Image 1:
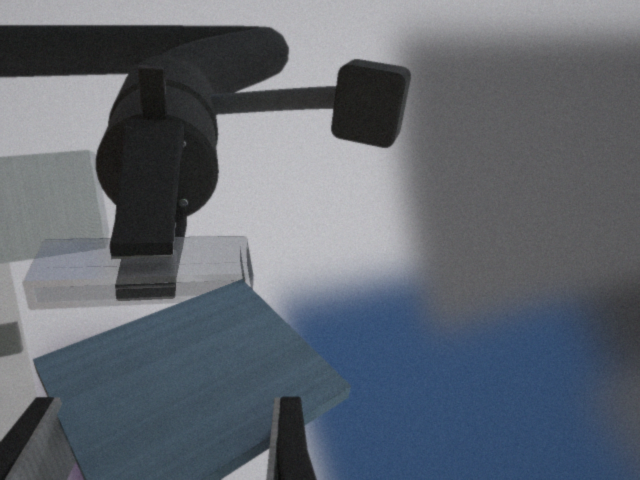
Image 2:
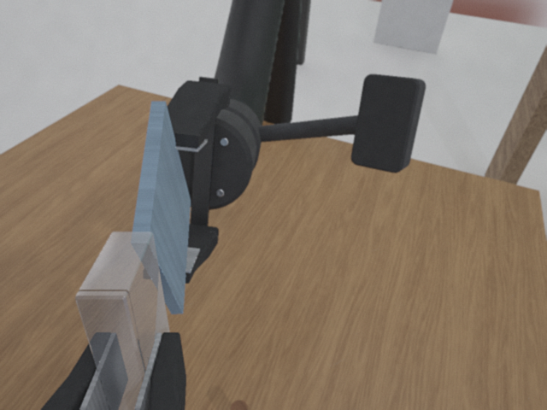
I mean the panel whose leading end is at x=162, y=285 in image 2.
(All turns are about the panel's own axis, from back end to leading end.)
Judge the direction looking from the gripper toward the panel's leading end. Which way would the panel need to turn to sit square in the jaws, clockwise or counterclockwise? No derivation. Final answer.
counterclockwise
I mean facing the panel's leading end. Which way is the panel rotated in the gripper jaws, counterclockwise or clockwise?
counterclockwise
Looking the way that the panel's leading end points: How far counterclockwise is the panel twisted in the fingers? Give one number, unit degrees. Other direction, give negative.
-9.2
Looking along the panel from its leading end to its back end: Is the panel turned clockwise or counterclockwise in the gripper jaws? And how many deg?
9.2 degrees counterclockwise
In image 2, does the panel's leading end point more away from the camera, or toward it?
toward
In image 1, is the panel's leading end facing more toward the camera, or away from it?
away
